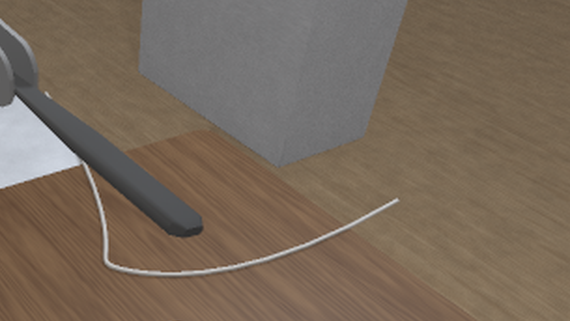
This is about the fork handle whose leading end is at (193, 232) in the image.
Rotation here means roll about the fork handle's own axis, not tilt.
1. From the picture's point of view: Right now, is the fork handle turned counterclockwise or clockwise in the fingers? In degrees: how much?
12.3 deg clockwise
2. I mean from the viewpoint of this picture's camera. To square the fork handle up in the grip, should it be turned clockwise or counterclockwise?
counterclockwise
